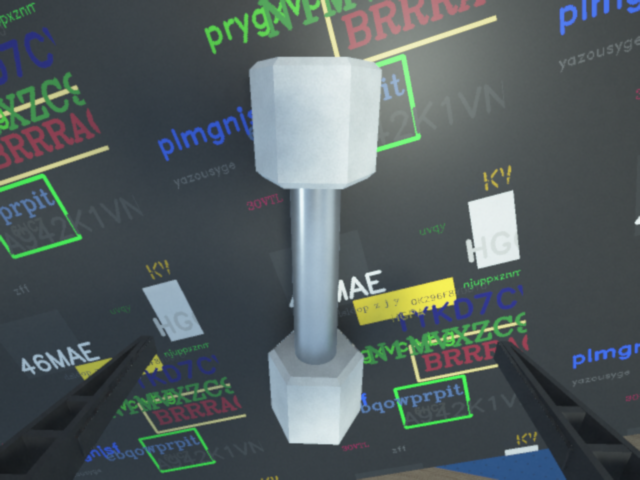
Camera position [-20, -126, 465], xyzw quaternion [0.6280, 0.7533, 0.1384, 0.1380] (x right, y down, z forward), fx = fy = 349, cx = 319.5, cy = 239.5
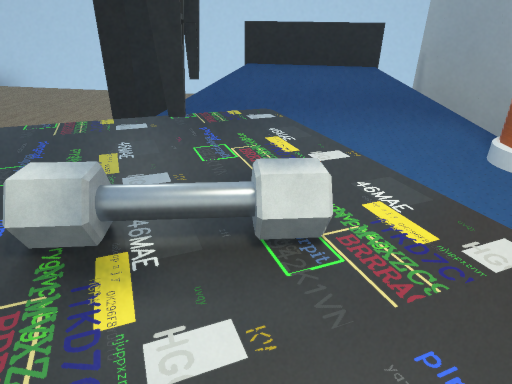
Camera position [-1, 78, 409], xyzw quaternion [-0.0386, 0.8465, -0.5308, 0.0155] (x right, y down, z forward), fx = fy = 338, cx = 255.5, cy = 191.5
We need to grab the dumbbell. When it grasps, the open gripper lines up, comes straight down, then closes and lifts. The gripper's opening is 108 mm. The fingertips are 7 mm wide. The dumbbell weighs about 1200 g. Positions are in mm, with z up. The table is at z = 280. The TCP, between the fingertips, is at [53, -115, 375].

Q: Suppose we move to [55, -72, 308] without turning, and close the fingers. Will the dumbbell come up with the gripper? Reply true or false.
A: false
